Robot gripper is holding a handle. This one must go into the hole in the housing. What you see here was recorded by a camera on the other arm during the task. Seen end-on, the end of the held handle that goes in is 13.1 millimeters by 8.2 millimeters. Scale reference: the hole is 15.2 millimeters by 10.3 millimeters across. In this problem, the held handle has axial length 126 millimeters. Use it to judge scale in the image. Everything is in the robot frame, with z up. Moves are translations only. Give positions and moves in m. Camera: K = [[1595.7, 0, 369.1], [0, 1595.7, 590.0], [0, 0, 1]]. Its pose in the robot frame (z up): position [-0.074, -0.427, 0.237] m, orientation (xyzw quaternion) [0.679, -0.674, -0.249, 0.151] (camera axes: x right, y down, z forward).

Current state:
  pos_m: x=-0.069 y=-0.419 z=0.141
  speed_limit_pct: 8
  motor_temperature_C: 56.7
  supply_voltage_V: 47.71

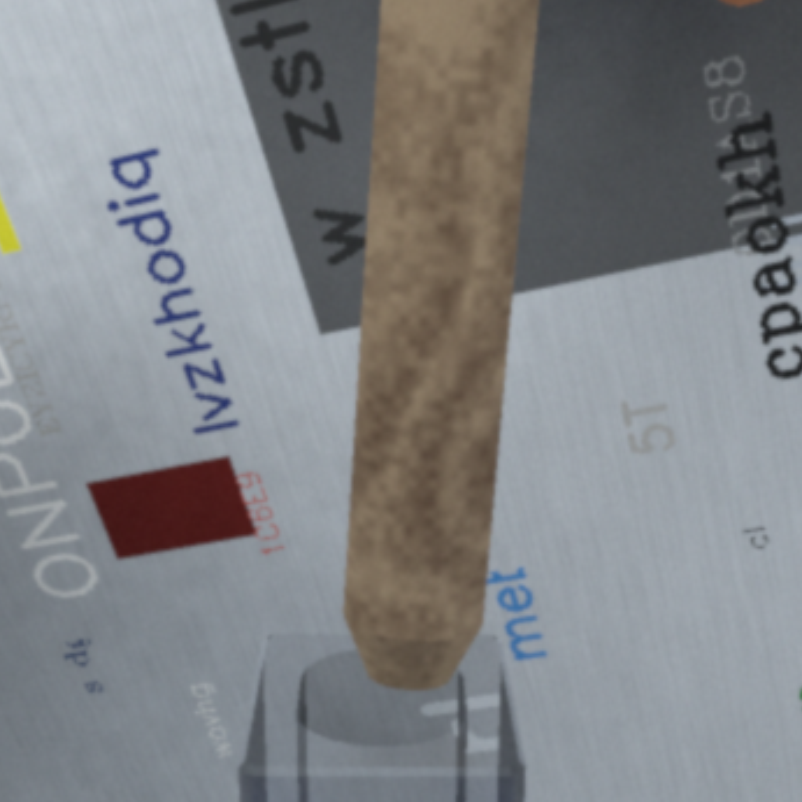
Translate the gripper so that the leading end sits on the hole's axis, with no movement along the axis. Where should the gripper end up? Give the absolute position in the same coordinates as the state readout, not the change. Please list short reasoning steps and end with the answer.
Now at x=-0.069 y=-0.419 z=0.141
Move by x=0.000 y=0.002 z=-0.001
x: -0.069 + 0.000 = -0.069
y: -0.419 + 0.002 = -0.417
z: 0.141 - 0.001 = 0.140
=> x=-0.069 y=-0.417 z=0.140
